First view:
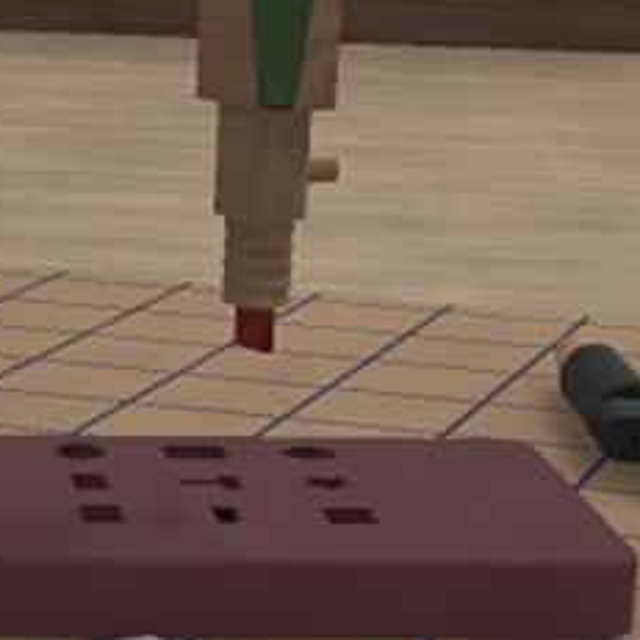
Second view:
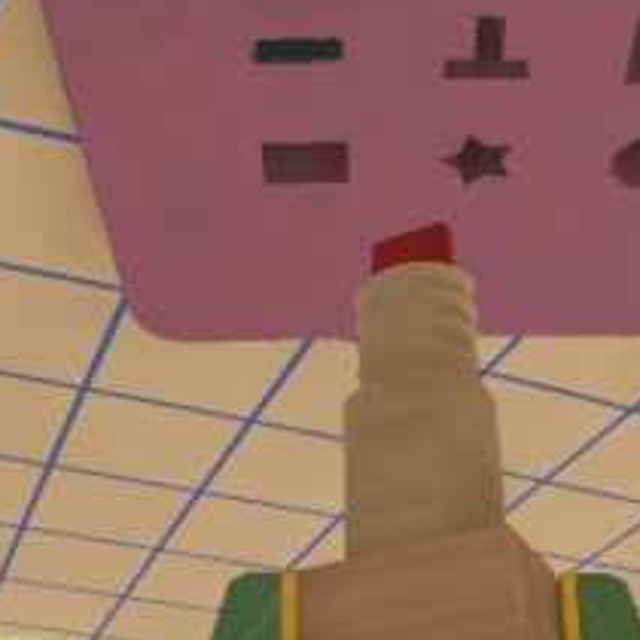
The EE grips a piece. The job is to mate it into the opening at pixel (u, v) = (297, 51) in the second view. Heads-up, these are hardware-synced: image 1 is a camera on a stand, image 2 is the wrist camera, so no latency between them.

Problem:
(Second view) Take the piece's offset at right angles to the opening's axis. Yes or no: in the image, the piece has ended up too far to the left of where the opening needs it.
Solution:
No
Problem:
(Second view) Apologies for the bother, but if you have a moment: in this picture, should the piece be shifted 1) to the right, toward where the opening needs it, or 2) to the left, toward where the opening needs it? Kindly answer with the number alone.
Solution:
2
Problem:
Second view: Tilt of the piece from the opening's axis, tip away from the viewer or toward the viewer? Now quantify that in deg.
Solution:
0°
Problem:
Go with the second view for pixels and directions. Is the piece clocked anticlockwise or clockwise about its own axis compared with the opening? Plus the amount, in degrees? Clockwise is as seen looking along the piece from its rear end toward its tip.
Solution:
anticlockwise, 27°
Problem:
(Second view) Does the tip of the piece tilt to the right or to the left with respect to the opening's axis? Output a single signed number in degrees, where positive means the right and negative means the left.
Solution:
0
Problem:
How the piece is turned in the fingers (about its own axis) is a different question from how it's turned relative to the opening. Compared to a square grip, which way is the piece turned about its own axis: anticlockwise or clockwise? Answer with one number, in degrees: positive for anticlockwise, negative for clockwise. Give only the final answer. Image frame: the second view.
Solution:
29
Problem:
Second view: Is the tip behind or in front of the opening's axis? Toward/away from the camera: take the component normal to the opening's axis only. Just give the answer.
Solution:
behind
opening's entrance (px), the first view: (226, 514)
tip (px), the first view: (253, 348)
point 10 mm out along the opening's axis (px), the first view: (229, 439)
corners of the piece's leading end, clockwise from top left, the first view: (232, 344), (243, 343), (274, 352), (263, 354)
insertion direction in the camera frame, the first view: [-0.02, 0.94, 0.34]
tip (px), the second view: (411, 237)
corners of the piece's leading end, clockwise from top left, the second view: (369, 243), (445, 219), (453, 230), (378, 254)
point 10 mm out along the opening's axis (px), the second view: (296, 126)
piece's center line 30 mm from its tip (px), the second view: (426, 554)
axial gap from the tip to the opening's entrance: 20 mm
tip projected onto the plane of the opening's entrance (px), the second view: (401, 78)
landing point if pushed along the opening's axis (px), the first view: (246, 496)
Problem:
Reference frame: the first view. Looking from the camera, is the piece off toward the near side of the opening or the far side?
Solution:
Far side
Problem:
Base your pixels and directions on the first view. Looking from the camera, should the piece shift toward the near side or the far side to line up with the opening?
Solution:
Near side
